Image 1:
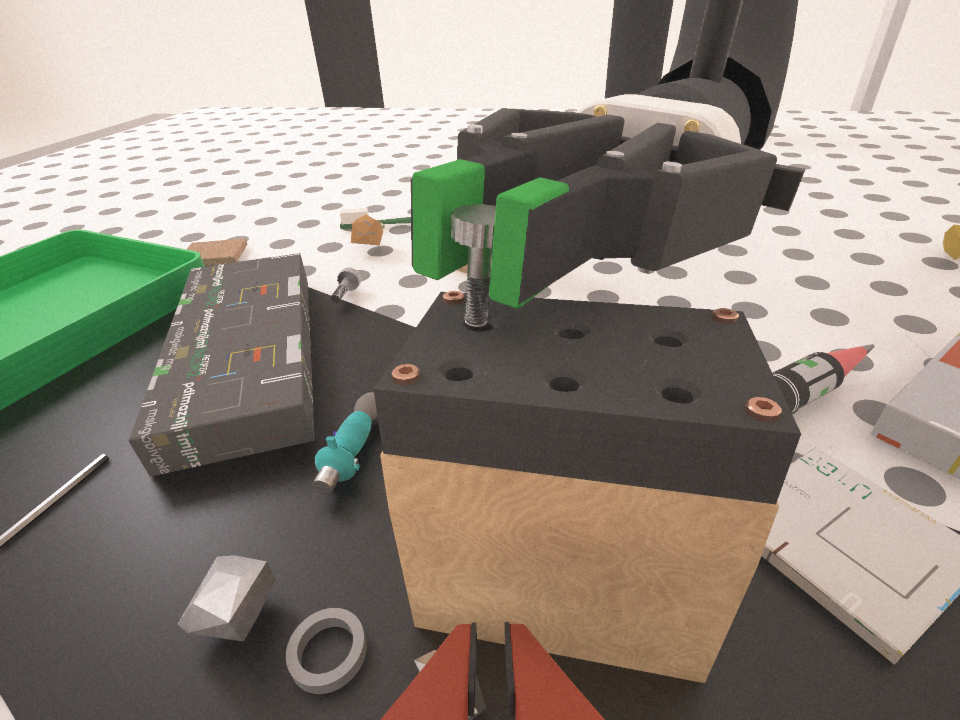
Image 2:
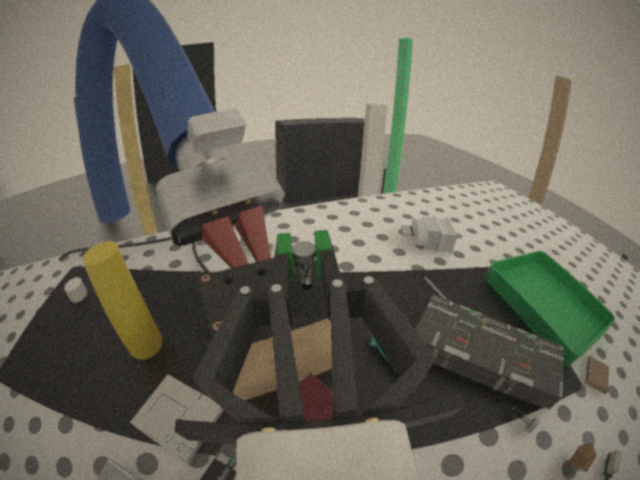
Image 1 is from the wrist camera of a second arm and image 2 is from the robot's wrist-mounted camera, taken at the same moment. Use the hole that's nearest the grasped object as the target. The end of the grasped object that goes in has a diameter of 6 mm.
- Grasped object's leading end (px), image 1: (475, 321)
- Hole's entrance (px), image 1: (480, 323)
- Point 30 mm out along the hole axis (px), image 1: (477, 207)
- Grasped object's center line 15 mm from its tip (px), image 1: (479, 267)
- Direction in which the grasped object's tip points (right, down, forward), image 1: [-0.06, 0.83, 0.56]
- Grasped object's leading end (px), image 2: (306, 281)
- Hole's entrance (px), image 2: (306, 285)
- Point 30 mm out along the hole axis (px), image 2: (308, 249)
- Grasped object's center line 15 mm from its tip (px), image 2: (305, 264)
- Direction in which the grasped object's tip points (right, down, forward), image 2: [0.03, 0.79, 0.61]
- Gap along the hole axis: 1.3 mm
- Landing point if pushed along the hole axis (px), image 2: (306, 282)
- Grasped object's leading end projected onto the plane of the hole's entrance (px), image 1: (476, 326)
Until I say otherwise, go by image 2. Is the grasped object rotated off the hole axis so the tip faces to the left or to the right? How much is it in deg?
6° right
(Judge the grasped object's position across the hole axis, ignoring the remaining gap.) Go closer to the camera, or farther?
Closer.
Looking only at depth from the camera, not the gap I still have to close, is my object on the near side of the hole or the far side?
It's on the far side.
